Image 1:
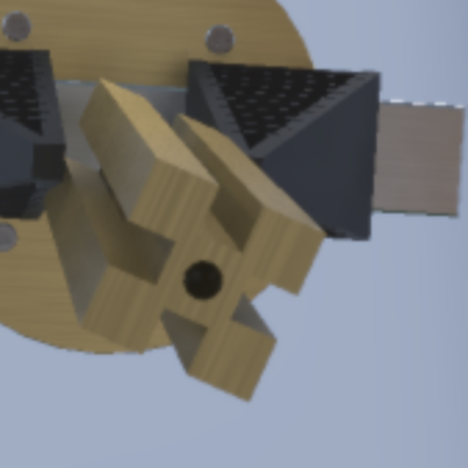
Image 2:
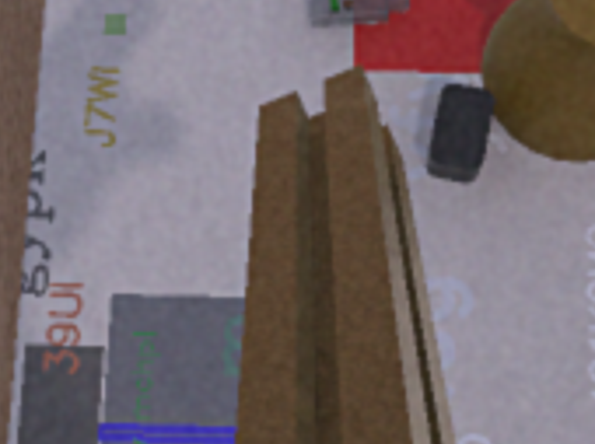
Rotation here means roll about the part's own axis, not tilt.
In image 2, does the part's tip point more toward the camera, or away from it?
Away
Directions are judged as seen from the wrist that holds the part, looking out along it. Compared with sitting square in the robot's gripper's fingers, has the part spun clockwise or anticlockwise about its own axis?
Anticlockwise
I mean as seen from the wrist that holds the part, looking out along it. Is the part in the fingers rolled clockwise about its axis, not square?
No
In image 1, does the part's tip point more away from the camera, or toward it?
Toward
